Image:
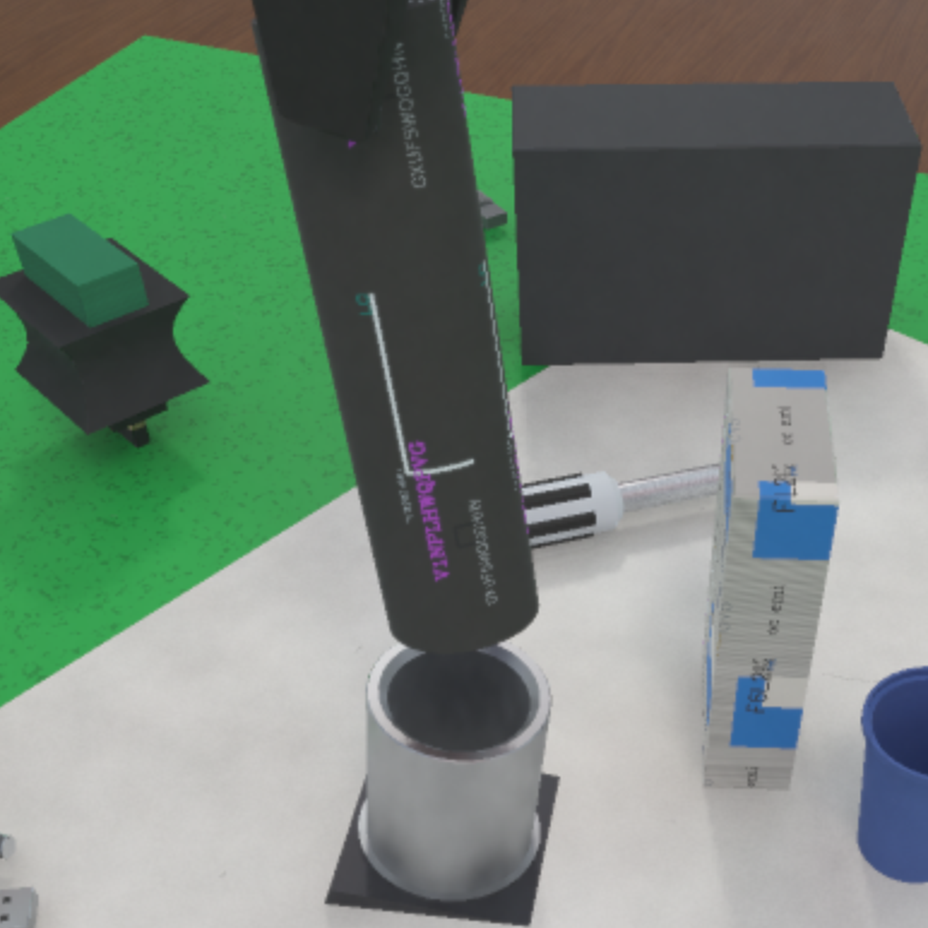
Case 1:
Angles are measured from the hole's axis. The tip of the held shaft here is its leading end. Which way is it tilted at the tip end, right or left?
right
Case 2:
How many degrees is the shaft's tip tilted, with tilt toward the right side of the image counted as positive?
13°
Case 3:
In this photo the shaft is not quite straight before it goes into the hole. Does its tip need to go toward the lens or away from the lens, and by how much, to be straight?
Away from the lens, 14°
